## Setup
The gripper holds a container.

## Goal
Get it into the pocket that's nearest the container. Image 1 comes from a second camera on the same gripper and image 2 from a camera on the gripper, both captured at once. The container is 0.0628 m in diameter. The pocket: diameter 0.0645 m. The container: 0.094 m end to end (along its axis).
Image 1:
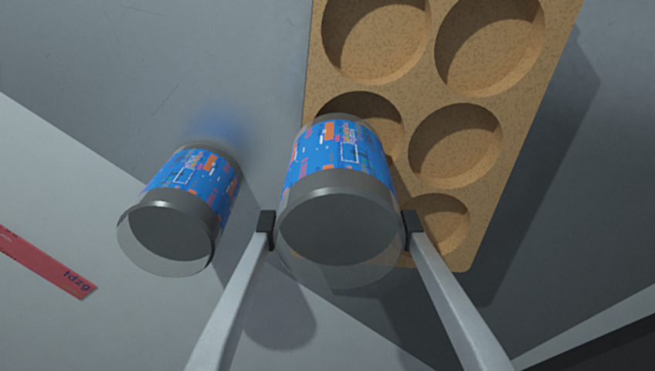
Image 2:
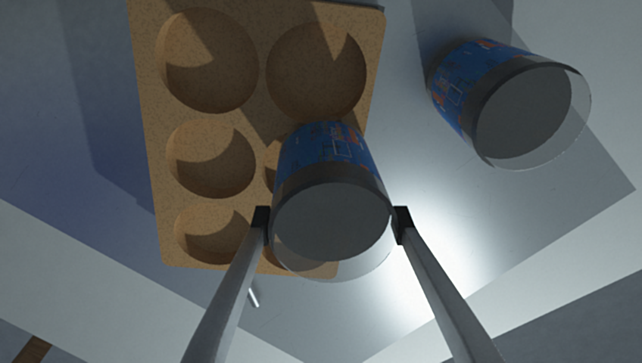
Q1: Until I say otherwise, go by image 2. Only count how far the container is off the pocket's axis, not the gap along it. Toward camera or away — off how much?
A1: 12 mm toward the camera.

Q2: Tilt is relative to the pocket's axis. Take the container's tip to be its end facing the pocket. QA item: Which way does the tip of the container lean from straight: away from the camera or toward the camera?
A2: The tip leans 1.9° away from the camera.

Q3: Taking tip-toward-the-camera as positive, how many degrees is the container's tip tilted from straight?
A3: -1.9 degrees

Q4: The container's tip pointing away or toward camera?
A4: away

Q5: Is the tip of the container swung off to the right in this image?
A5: No.

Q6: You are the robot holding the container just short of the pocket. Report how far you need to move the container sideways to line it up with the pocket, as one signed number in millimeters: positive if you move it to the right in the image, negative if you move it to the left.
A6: -13 mm

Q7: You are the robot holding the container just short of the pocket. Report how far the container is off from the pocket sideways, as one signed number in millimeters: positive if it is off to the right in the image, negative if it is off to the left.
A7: +13 mm
